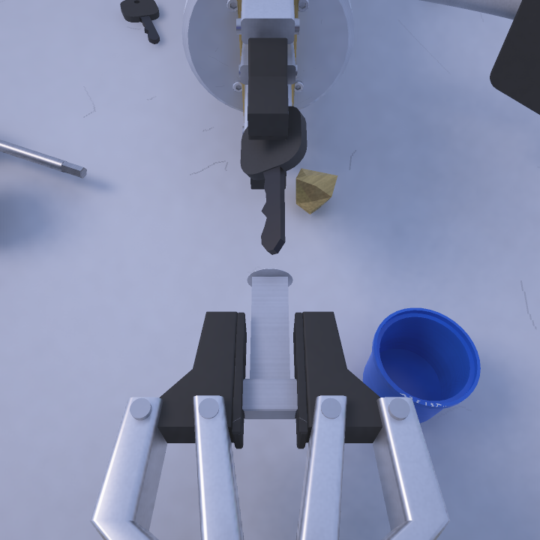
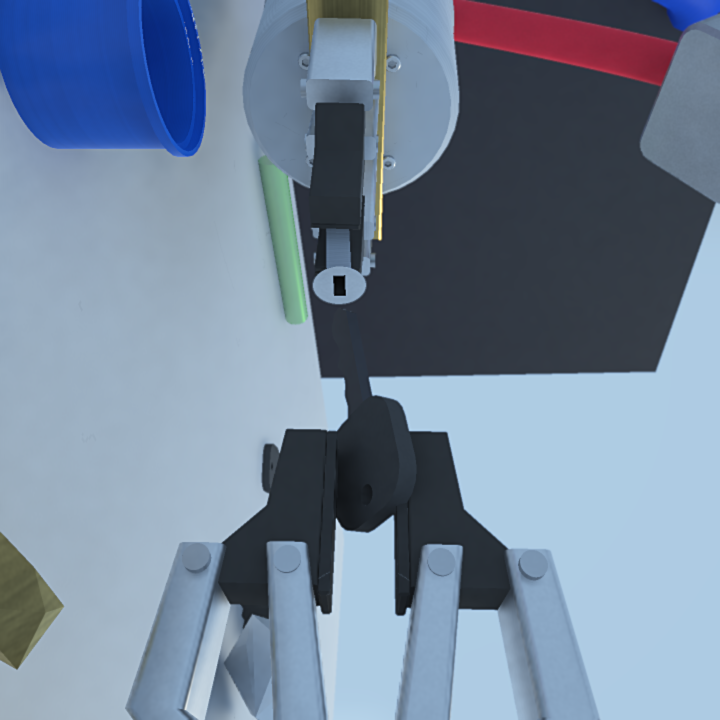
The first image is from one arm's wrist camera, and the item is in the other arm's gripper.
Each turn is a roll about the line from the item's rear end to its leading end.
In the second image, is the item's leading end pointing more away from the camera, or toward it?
Away

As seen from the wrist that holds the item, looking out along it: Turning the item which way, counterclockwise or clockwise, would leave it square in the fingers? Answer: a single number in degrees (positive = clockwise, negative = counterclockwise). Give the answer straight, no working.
-31
